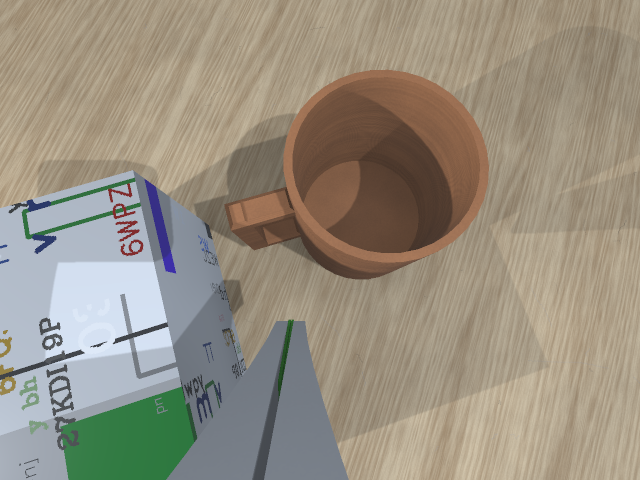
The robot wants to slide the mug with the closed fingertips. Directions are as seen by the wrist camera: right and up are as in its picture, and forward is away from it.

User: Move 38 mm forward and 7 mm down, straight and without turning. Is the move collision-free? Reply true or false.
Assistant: true

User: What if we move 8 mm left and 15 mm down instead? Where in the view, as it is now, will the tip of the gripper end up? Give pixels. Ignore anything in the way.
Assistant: [268, 374]

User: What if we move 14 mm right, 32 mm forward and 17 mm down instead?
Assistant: [327, 350]

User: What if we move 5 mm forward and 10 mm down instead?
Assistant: [292, 356]
